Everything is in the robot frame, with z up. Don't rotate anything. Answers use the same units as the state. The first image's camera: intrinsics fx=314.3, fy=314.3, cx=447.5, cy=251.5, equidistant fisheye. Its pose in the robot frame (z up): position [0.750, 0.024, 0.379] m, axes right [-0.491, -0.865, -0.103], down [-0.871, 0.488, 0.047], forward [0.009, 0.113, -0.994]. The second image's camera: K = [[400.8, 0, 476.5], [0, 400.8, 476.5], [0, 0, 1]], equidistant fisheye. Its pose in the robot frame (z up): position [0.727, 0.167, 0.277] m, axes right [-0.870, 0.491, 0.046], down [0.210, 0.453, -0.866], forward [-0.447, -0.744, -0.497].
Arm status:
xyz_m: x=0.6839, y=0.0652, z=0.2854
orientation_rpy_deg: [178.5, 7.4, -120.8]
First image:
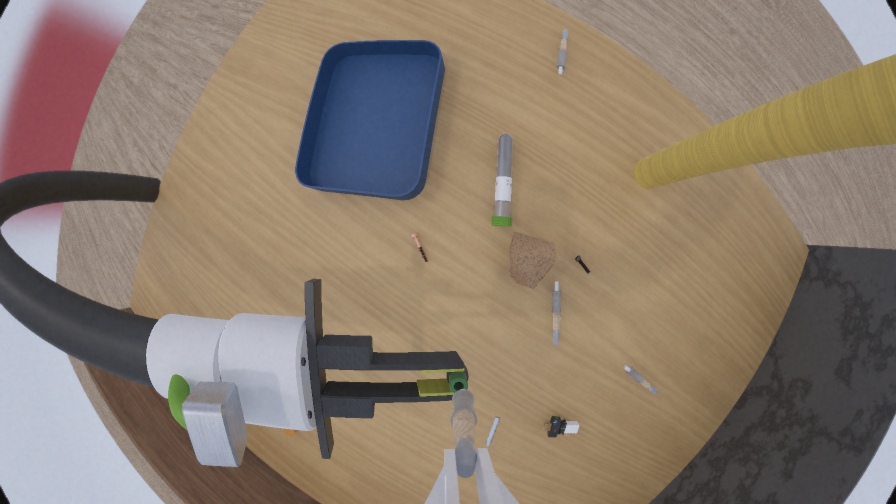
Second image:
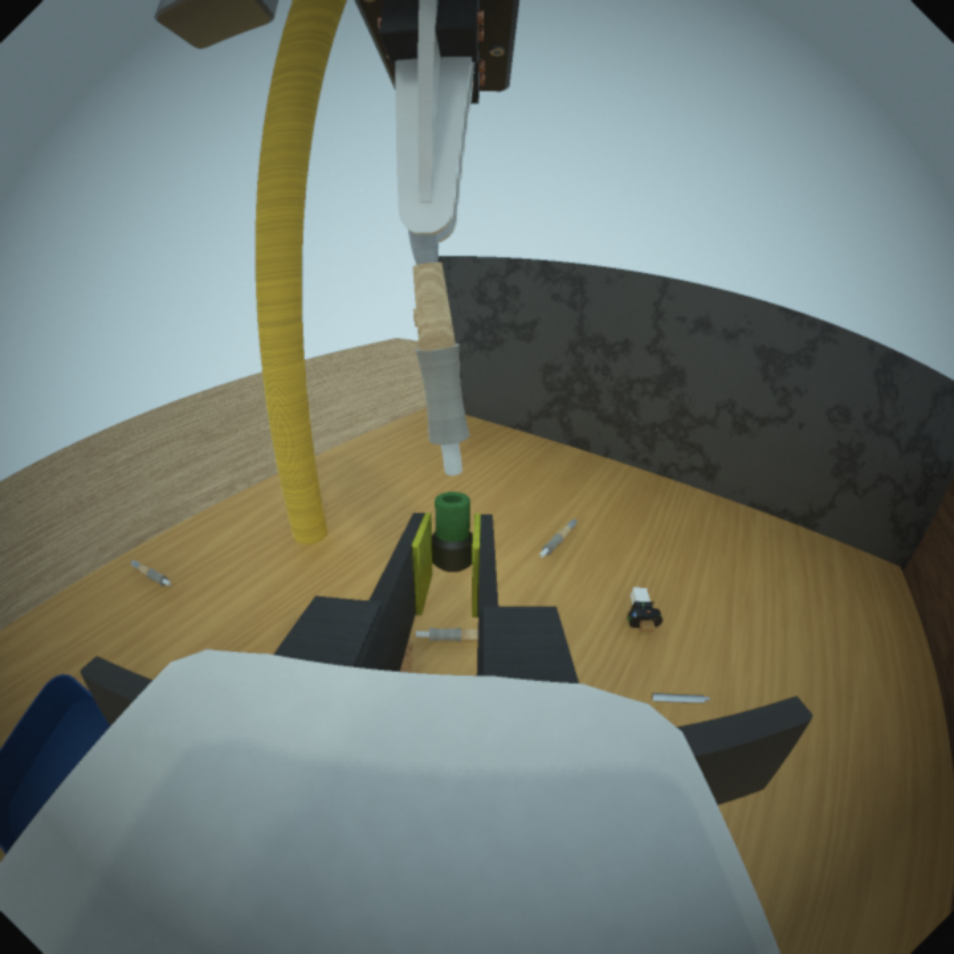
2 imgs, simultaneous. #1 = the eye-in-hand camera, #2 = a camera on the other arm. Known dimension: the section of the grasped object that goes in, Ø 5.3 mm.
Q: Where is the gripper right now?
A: x=0.6839, y=0.0652, z=0.2854

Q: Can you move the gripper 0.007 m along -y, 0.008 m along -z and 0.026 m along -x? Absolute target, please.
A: x=0.6579, y=0.0582, z=0.2774

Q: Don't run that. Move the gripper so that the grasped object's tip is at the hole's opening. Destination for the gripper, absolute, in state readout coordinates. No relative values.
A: x=0.6854, y=0.0676, z=0.2776
